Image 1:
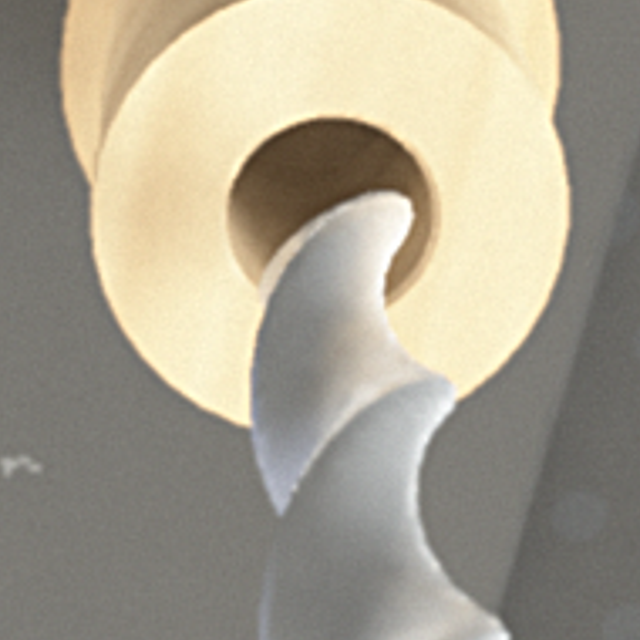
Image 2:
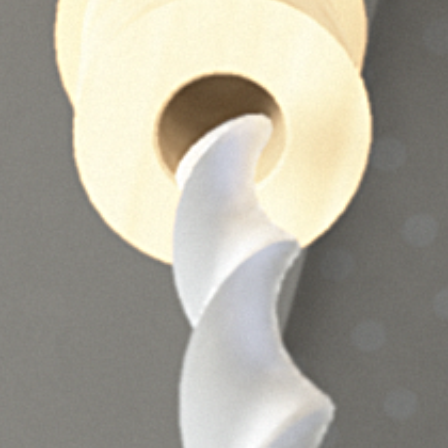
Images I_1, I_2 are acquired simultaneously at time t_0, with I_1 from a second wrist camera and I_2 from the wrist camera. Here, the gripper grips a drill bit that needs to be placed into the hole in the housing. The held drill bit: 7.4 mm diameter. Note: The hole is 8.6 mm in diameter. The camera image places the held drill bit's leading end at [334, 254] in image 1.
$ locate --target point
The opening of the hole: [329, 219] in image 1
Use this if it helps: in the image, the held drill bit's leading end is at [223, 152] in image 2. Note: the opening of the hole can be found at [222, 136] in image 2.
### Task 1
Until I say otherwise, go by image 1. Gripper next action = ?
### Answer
It's lined up and straight, so guide it straight in.
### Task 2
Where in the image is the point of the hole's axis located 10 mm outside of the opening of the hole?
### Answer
[341, 308]
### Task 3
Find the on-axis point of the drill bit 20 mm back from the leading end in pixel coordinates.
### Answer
[359, 459]
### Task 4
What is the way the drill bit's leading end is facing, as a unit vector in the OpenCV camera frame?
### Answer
[0.00, -0.48, 0.88]
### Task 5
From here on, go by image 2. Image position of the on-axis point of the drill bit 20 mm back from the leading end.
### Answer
[241, 289]
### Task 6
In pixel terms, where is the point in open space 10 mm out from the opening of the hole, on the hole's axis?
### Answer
[229, 196]
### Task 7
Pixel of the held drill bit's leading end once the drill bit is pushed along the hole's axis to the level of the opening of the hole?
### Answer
[221, 133]
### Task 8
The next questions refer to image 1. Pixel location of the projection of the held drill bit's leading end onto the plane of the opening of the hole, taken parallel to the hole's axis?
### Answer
[330, 225]
